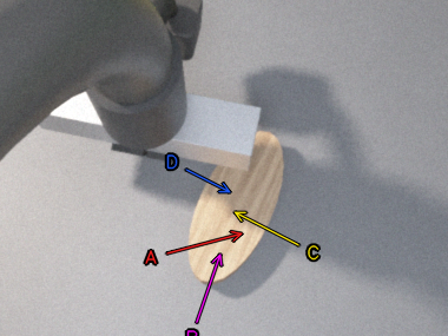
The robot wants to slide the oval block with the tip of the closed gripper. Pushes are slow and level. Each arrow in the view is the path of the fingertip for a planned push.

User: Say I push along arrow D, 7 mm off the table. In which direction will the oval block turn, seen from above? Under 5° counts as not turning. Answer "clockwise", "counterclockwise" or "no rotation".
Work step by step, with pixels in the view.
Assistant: The push goes from (186, 169) to (229, 191).
In the view, it goes mostly right.
The center of mass is at (235, 209).
The push's line passes above the center of mass.
Pushing right, above the center of mass, turns it clockwise.
Answer: clockwise
